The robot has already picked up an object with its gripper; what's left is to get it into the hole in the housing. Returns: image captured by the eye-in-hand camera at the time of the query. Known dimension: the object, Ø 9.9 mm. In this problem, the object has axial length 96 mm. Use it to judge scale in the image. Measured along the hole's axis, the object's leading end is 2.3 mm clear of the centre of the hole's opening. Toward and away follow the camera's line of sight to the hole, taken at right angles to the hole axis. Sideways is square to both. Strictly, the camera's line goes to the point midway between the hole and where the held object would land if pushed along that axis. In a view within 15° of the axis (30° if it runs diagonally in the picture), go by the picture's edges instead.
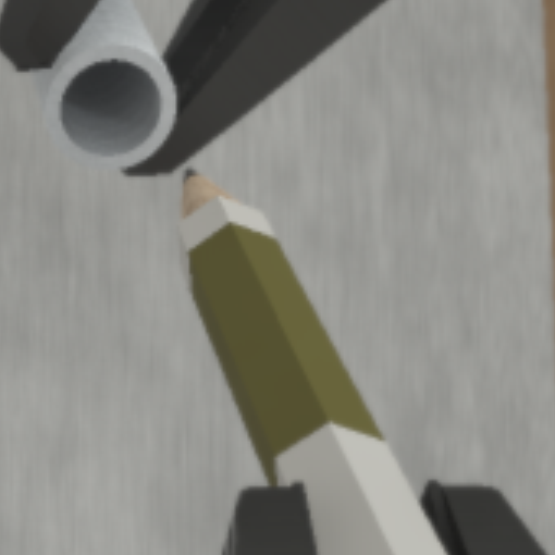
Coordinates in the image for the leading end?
(188, 171)

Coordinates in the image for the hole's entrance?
(110, 108)

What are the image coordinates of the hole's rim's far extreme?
(129, 151)

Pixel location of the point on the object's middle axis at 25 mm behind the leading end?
(231, 262)

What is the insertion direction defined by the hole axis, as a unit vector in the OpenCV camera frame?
[-0.01, -0.45, 0.89]

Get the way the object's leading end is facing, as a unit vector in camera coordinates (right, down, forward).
[-0.01, -0.45, 0.89]

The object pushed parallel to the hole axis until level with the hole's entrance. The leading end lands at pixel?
(185, 164)

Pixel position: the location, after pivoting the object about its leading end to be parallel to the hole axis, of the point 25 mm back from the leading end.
(231, 262)

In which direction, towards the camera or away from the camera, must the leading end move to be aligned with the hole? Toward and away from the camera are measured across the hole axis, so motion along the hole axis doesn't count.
towards

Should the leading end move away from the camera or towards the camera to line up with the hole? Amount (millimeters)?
9.6 mm towards
